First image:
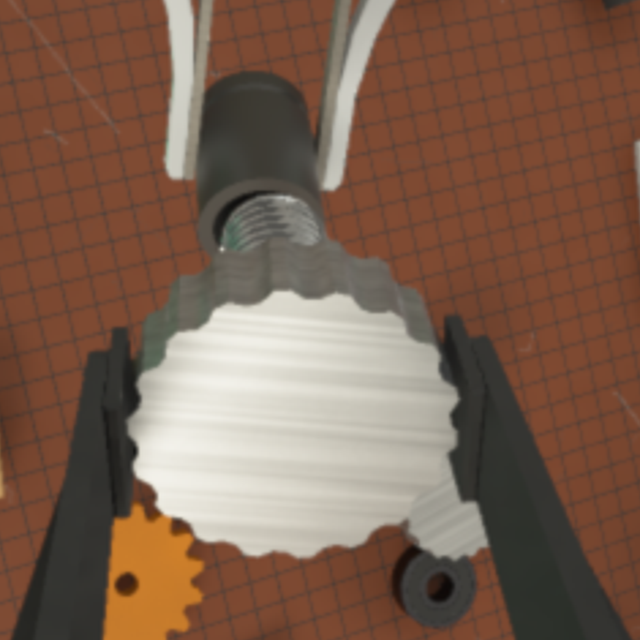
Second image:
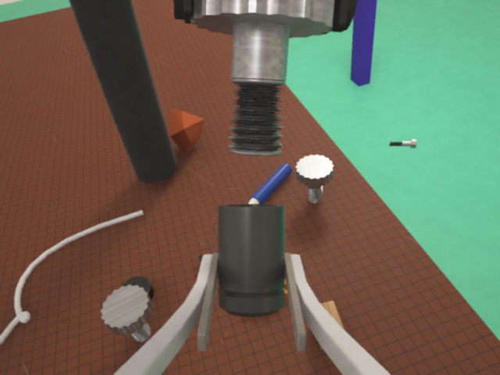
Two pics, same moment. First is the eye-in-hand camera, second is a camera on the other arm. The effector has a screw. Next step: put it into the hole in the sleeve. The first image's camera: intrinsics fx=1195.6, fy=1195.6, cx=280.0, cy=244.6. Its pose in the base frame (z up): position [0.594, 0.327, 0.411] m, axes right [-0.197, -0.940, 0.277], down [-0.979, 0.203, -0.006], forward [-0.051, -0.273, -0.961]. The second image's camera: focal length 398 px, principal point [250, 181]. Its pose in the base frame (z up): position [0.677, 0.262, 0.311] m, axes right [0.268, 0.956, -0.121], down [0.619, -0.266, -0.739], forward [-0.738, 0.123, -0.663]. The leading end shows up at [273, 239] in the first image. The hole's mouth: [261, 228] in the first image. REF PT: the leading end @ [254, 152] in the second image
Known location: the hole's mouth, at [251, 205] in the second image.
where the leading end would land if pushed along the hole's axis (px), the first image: [266, 172]
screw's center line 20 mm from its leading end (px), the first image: [281, 310]
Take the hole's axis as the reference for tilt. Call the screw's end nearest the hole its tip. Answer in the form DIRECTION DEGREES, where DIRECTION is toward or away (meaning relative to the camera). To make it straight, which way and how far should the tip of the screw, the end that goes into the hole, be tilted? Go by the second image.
toward 12.7
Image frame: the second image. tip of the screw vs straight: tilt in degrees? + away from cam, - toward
+12.7°
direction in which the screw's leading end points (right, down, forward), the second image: [-0.05, 0.98, 0.21]
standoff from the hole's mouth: 16.0 mm
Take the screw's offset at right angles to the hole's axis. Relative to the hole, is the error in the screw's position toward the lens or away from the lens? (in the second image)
Toward the lens
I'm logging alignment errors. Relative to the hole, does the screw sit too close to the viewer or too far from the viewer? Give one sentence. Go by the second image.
It sits too close to the viewer.
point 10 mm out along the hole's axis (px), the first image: [265, 269]
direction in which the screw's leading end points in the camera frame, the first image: [-0.06, -0.48, 0.87]
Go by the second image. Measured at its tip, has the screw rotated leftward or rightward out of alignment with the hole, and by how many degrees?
Leftward, 3.0°
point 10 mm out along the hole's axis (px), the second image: [251, 174]
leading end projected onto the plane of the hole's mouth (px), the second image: [254, 207]
